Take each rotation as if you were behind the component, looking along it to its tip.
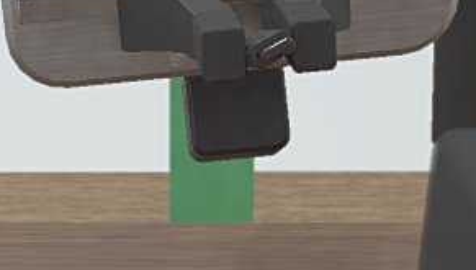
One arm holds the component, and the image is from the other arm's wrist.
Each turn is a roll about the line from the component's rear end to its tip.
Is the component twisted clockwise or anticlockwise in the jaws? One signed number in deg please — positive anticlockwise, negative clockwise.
-23
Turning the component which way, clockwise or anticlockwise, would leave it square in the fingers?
Anticlockwise
